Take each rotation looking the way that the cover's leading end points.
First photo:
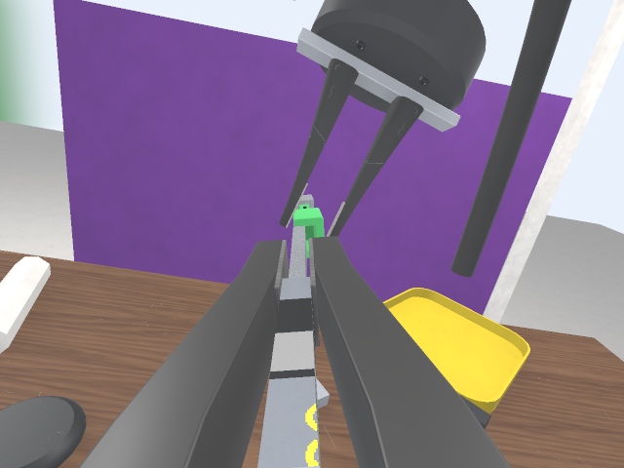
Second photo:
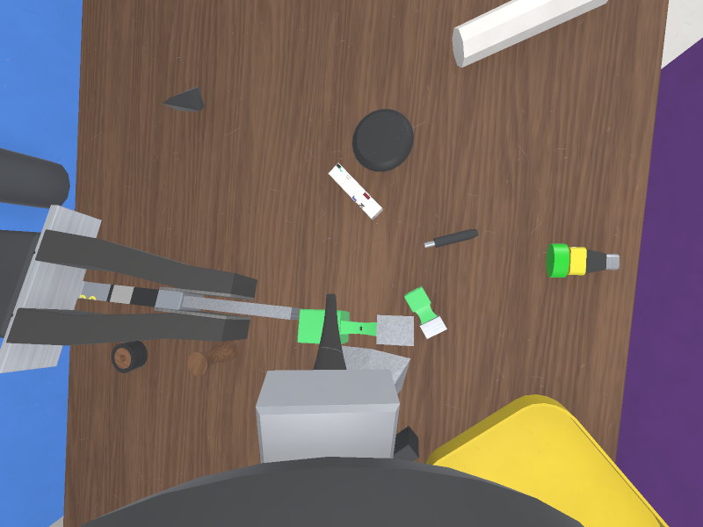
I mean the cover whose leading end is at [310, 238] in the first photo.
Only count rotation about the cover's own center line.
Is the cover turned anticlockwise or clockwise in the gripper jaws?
clockwise
